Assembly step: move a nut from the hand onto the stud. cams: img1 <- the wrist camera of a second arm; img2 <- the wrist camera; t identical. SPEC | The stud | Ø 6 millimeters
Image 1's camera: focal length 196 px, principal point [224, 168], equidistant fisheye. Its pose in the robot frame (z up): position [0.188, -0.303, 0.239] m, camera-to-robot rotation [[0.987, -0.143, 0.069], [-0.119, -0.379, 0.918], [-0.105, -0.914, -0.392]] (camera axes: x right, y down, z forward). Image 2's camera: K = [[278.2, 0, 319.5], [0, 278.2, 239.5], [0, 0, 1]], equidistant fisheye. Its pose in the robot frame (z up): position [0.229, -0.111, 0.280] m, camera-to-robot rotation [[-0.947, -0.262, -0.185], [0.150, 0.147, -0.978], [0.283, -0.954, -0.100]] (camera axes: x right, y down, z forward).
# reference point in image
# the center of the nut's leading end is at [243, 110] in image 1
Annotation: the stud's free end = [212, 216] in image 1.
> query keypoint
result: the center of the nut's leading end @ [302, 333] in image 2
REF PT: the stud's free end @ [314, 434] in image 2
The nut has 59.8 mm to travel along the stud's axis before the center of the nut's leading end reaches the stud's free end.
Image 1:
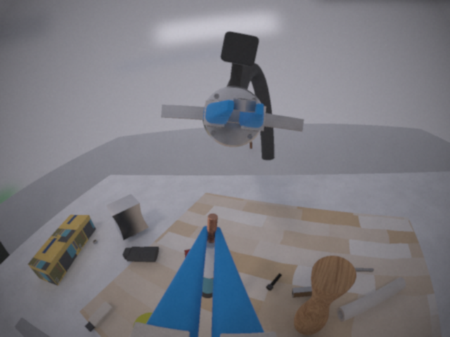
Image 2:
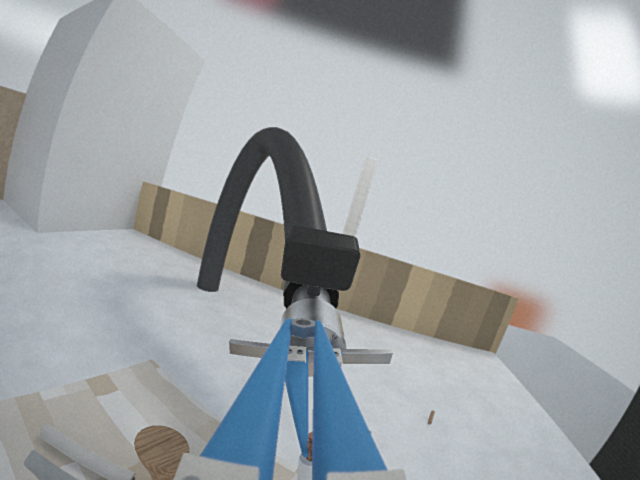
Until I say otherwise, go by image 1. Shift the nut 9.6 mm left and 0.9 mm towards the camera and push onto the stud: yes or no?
Yes. It's already straight, so go ahead.
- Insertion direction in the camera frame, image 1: [-0.09, 0.90, 0.42]
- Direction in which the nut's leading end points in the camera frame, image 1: [-0.09, 0.90, 0.42]
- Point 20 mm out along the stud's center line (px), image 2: [317, 406]
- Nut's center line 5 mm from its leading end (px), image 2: [303, 322]
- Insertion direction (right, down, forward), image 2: [-0.09, 0.99, 0.08]
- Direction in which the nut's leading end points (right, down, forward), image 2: [-0.09, 0.99, 0.08]
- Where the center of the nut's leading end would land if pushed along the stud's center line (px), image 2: [295, 434]
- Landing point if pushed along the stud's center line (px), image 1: [229, 217]
